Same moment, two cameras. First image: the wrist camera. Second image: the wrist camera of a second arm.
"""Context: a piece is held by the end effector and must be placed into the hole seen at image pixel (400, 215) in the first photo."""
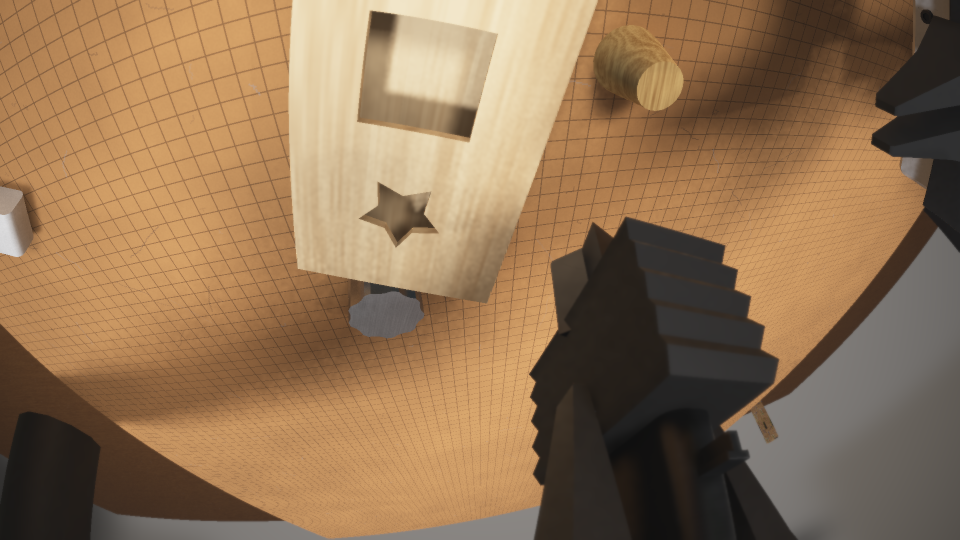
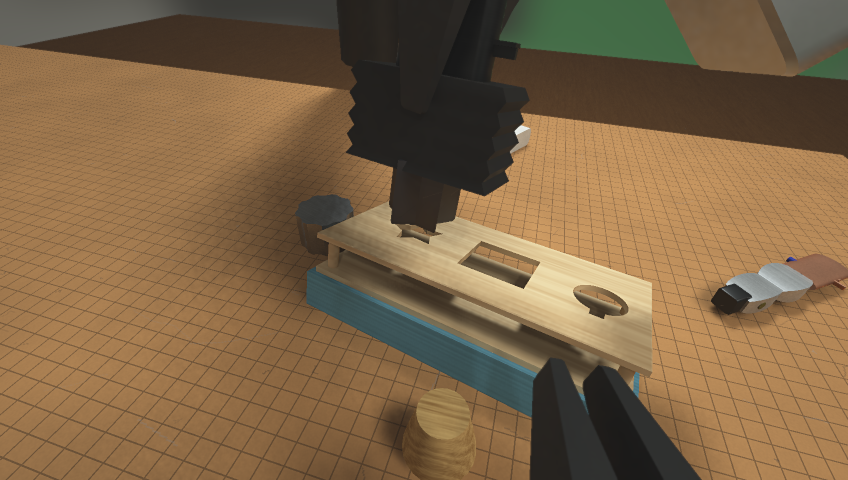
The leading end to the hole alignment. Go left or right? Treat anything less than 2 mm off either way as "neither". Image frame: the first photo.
left

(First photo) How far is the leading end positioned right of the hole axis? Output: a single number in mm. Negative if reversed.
52.5

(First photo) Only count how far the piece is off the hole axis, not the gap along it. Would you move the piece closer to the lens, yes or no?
No

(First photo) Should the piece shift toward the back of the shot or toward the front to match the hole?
Toward the back

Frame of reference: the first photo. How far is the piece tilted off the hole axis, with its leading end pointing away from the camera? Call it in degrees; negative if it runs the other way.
0
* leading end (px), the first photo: [602, 259]
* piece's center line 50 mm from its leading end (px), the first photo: [647, 475]
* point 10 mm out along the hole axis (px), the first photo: [394, 237]
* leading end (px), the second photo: [418, 217]
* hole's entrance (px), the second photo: [416, 231]
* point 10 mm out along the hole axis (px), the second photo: [419, 212]
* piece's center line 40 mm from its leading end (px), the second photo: [438, 92]
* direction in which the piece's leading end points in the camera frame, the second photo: [-0.15, 0.89, 0.43]
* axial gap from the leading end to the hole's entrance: 29.7 mm
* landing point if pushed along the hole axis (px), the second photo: [407, 291]
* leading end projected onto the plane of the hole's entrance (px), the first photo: [583, 186]
